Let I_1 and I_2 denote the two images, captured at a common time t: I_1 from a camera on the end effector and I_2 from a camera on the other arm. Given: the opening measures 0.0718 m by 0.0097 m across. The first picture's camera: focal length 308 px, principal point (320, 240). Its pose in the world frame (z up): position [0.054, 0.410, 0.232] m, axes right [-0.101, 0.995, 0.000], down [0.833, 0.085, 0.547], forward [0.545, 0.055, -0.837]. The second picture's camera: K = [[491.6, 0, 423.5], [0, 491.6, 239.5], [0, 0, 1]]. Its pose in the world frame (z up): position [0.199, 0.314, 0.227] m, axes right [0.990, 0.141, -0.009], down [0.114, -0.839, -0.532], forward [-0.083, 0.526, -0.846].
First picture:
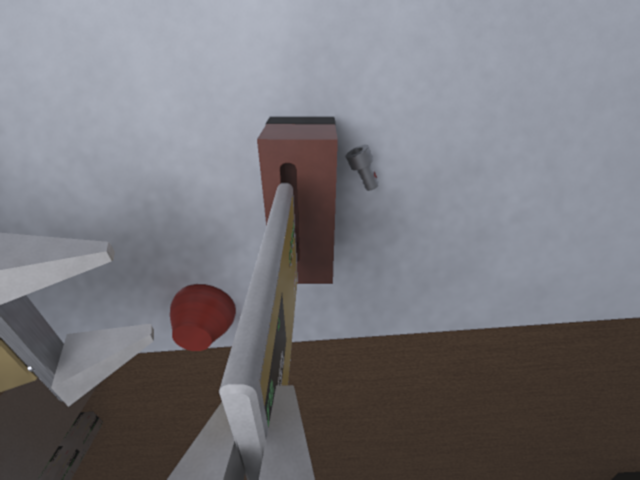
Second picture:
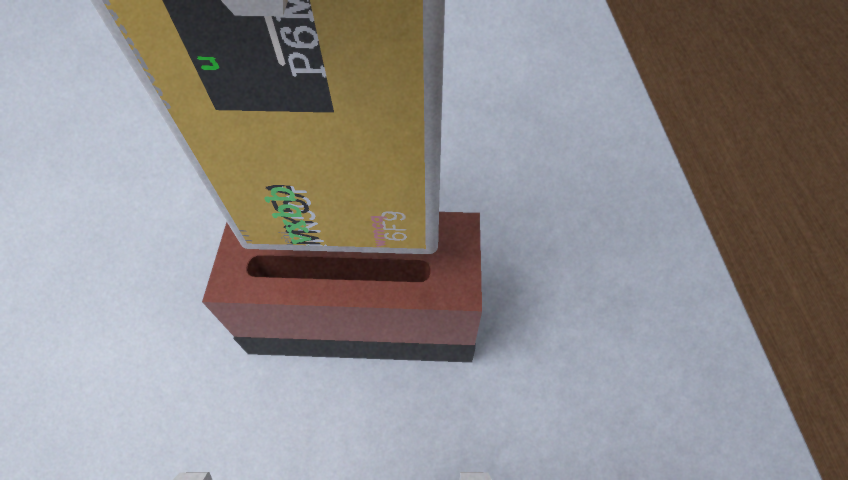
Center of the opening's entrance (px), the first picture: (290, 217)
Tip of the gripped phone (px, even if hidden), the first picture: (288, 237)
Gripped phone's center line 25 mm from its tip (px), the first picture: (284, 263)
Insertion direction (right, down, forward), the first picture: [0.00, -0.55, 0.84]
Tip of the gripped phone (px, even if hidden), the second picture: (339, 243)
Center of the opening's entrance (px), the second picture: (338, 268)
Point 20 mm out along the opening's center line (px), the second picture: (329, 240)
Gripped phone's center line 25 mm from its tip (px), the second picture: (327, 201)
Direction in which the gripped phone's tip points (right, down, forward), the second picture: [0.01, 0.53, 0.85]
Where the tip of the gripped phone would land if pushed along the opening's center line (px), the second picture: (347, 268)
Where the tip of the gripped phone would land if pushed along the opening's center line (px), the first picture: (291, 222)
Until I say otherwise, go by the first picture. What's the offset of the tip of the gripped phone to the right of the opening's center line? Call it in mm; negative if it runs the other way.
1
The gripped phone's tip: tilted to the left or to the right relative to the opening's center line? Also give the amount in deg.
0 degrees
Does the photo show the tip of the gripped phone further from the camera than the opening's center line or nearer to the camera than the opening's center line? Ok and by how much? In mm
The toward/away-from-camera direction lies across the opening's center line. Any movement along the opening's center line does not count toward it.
Further, 3 mm
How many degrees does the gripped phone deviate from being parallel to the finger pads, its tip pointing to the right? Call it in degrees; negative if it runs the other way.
0
